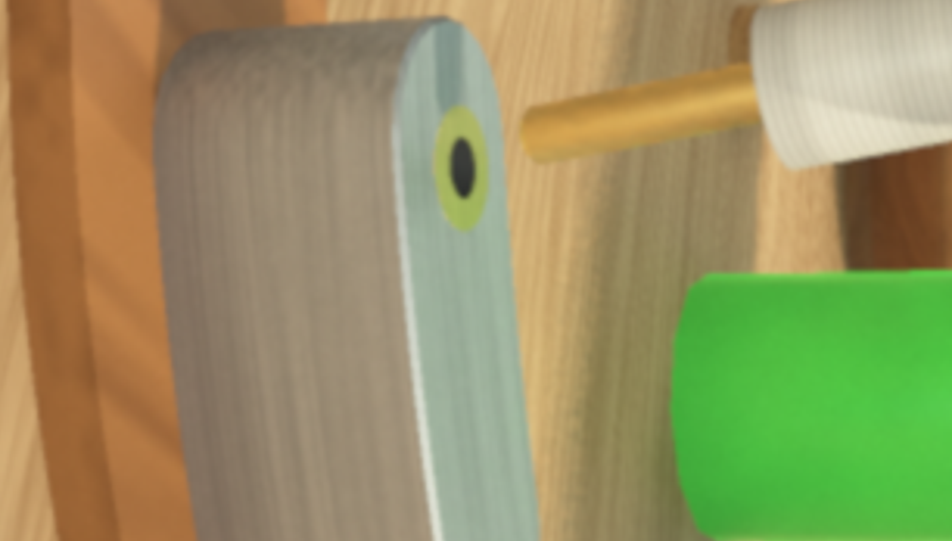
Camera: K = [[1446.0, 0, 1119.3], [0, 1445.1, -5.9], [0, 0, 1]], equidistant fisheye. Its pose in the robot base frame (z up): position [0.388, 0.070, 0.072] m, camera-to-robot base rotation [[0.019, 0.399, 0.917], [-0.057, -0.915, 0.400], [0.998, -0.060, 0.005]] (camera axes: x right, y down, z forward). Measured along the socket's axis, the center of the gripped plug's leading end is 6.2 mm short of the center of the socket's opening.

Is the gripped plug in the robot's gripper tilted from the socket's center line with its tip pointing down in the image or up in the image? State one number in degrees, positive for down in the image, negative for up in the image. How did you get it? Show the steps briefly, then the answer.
Tip at (528, 136)
20 mm back along its center line: (807, 82)
If it were straight, that would be at (815, 124)
The difference has a component of 42.2 px up in the image
At about 15.67 px/mm, that's 42.2 / 15.67 = 2.7 mm
Its rear end leans asin(2.7 / 20) = 8° that way, so its tip points down in the image
Answer: 8
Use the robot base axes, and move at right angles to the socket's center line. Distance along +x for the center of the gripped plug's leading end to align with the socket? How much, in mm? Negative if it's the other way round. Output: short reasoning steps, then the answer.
Move down in the image ≈ 2.0 mm, along [0.32, -0.95, 0.00]
Move farther from the camera ≈ 2.1 mm, along [0.95, 0.32, 0.00]
x: 2.0 × 0.32 + 2.1 × 0.95 = 2.6 mm
Answer: 2.6
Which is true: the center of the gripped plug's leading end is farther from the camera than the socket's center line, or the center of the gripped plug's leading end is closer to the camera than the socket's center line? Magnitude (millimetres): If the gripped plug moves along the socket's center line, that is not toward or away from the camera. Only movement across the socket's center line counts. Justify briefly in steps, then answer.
Tip at (528, 136), socket at (462, 168)
Gap along the axis ≈ 6.2 mm
Pushed straight in, it lands at (447, 139)
Its miss has a component of 13.3 px closer to the camera
Scale that way ≈ 6.24 px/mm
Offset = 13.3 / 6.24 = 2.1 mm
Answer: closer, 2.1 mm
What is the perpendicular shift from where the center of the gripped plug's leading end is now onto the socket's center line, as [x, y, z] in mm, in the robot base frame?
[2.6, -1.2, 0.0]
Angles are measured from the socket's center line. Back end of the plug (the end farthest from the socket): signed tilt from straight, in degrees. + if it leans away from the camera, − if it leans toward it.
-2°
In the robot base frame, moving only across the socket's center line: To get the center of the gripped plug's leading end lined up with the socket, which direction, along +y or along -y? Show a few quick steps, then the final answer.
Move down in the image ≈ 2.0 mm, along [0.32, -0.95, 0.00]
Move farther from the camera ≈ 2.1 mm, along [0.95, 0.32, 0.00]
y: 2.0 × -0.95 + 2.1 × 0.32 = -1.2 mm
Answer: -y
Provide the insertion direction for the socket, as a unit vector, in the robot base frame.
[0.00, 0.00, -1.00]
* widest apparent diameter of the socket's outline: 62 px
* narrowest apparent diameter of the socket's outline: 26 px
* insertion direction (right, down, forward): [-1.00, 0.06, -0.01]
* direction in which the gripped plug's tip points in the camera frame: [-0.98, 0.20, 0.02]
